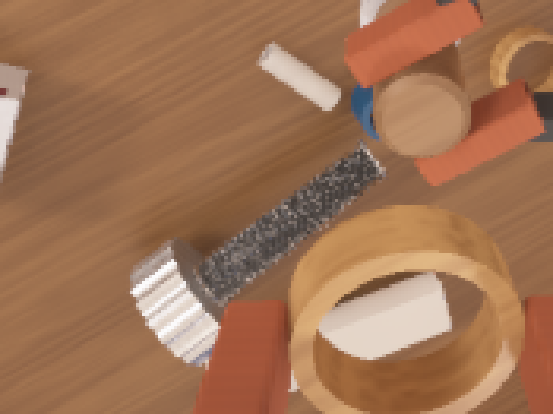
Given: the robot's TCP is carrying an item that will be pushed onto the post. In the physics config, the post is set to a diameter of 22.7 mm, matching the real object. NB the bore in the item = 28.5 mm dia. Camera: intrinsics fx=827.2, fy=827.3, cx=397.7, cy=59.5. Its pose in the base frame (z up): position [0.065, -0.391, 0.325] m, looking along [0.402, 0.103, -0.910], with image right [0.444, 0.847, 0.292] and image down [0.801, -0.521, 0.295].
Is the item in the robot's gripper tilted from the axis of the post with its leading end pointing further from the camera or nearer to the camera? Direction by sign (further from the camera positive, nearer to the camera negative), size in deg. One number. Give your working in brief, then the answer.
If it were straight, the item would be seen about 42° from end-on
It's seen about 42° from end-on
Its back end leans 42 - 42 = 0°
So: 0

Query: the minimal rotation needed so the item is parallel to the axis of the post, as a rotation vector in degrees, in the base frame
[5, -3, -1]

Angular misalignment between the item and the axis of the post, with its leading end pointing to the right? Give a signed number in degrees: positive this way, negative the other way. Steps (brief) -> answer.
Leading end at [399, 294]
10 mm back along its center line: [408, 341]
If it were straight, that would be at [401, 341]
The difference has a component of 7.0 px to the right
At about 6.74 px/mm, that's 7.0 / 6.74 = 1.0 mm
Its back end leans asin(1.0 / 10) = 6° that way, so its leading end points to the left
So: -6

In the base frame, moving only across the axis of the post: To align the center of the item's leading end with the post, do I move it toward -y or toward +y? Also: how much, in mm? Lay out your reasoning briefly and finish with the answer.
Move to the right ≈ 6.9 mm, along [0.38, 0.88, 0.27]
Move further from the camera ≈ 5.1 mm, along [0.92, -0.36, -0.11]
y: 6.9 × 0.88 + 5.1 × -0.36 = 4.2 mm
So: +y, 4.2 mm

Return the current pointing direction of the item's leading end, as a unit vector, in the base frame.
[-0.05, 0.21, -0.98]

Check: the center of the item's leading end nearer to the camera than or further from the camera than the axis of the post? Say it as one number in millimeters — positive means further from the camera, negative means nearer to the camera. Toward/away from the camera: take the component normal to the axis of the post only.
-5.1

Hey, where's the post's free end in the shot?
[423, 121]

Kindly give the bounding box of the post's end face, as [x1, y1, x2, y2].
[382, 85, 463, 155]

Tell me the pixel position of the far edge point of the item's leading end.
[406, 374]

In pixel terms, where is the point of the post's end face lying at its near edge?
[420, 85]

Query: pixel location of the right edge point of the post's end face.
[463, 118]

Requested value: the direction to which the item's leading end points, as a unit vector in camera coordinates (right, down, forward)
[-0.13, -0.43, 0.89]

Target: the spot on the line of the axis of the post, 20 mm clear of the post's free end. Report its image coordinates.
[428, 169]

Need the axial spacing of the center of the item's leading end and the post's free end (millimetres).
62.7 mm

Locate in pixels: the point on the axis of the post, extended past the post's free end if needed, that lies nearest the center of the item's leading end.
[444, 316]

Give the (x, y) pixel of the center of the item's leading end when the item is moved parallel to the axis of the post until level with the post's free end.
[391, 104]
